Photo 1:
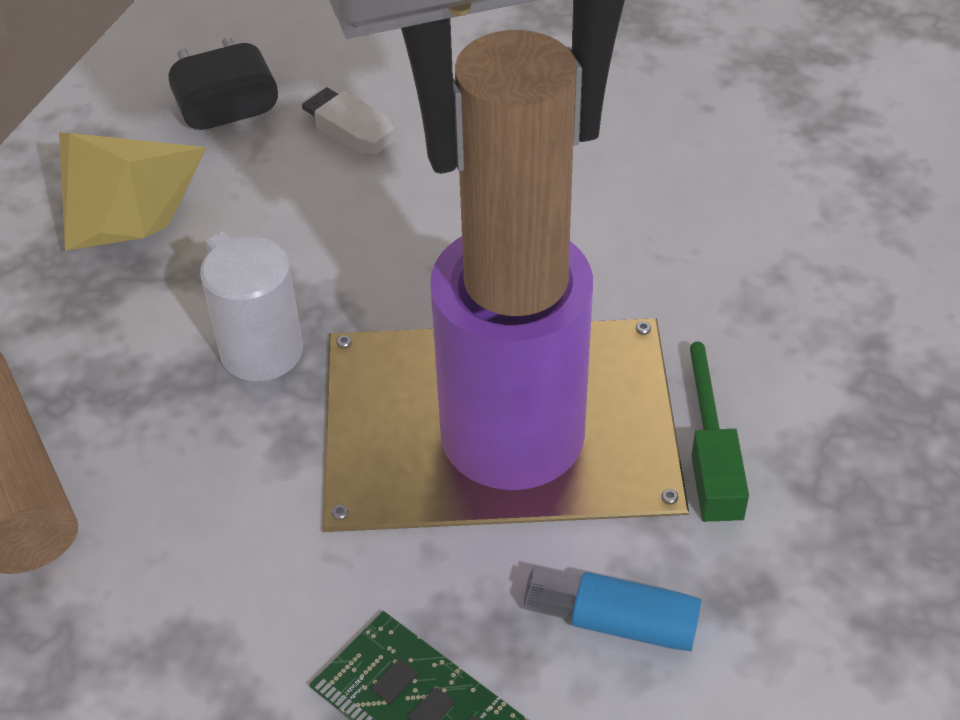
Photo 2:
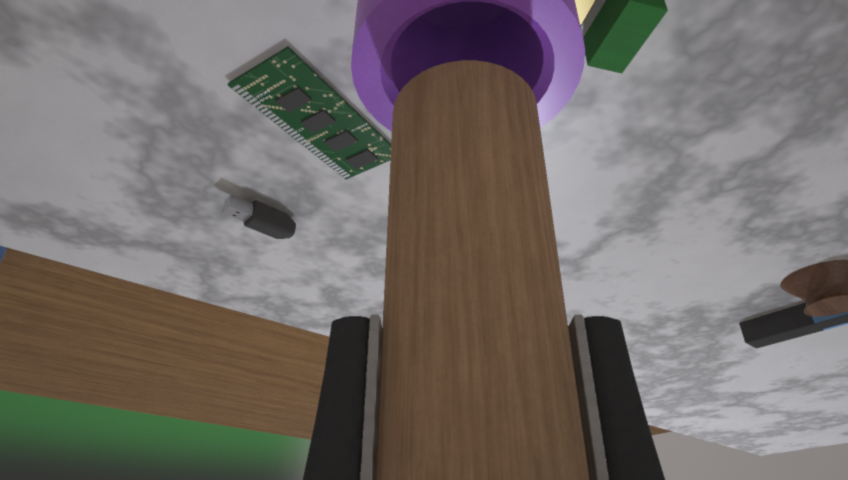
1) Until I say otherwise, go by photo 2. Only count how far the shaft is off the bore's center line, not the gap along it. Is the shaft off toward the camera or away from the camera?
away from the camera
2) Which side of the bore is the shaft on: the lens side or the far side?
the far side
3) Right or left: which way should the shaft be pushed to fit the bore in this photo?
It should be pushed to the right.
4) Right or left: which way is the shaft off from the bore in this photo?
It's off to the left.
